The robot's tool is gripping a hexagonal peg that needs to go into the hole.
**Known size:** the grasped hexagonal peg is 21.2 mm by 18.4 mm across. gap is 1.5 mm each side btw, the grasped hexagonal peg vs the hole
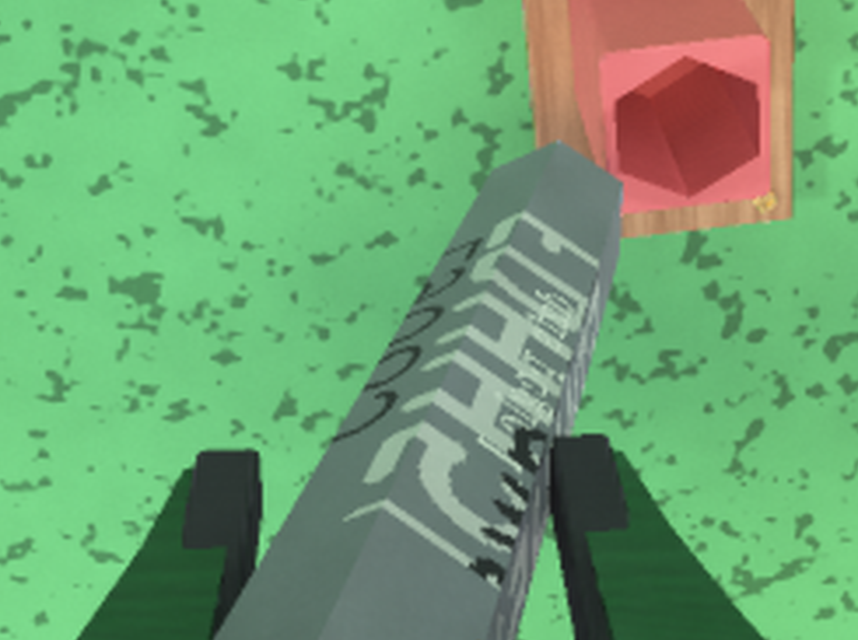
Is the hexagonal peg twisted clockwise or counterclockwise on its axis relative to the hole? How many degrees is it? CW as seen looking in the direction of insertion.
6.1 degrees clockwise

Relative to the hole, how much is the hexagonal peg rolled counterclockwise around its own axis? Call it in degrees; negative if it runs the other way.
-6.1

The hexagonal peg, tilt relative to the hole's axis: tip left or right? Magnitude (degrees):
11.6 degrees right

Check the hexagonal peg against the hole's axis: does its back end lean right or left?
Left

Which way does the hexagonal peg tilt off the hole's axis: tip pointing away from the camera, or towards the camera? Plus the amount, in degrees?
17.0 degrees away

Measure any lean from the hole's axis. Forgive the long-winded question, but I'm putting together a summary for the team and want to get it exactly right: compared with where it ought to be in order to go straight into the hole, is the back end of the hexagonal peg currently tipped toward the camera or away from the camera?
Toward

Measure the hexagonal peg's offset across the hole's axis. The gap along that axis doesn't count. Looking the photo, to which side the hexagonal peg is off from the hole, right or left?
Left

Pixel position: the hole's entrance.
[687, 128]

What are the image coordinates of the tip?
[557, 208]

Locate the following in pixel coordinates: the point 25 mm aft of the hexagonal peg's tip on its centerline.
[526, 281]

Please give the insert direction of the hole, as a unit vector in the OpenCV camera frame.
[-0.04, -0.41, 0.91]

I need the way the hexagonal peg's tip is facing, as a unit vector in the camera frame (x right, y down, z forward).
[0.24, -0.21, 0.95]

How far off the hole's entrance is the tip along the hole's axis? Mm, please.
12.3 mm

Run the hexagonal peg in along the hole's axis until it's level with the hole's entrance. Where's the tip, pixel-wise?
[546, 162]
